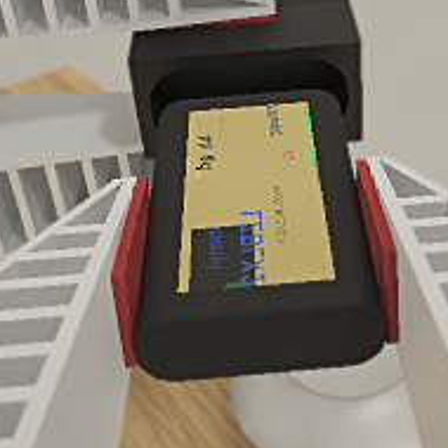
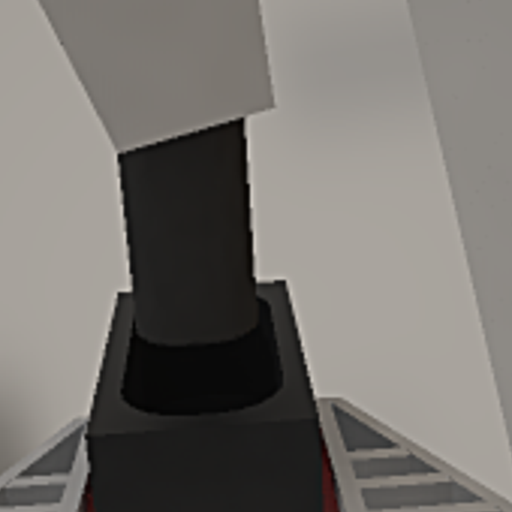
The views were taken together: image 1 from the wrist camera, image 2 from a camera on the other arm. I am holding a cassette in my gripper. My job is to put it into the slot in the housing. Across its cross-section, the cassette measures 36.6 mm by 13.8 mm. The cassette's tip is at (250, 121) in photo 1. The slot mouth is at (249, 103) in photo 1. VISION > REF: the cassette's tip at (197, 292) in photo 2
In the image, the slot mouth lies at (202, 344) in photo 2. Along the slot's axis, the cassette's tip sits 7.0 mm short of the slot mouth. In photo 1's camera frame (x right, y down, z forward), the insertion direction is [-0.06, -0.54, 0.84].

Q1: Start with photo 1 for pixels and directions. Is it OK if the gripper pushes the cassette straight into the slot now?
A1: Yes. It's lined up and straight, so slide it straight in.

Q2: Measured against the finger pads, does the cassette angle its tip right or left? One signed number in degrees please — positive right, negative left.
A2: 0

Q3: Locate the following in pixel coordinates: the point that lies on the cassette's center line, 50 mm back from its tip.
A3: (259, 308)

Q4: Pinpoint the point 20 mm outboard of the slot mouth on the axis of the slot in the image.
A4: (252, 160)

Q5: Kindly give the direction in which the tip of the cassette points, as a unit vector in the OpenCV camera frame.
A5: [-0.06, -0.54, 0.84]

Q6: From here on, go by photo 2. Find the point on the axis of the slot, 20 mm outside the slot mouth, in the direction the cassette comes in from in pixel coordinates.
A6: (189, 191)

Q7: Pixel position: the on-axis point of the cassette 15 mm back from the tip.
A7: (187, 174)

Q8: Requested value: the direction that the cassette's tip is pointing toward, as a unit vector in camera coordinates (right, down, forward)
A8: [0.06, 0.93, 0.36]

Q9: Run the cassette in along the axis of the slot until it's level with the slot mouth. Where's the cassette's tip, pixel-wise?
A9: (202, 344)

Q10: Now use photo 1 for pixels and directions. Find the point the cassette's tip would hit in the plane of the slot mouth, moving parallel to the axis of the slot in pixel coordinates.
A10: (249, 103)
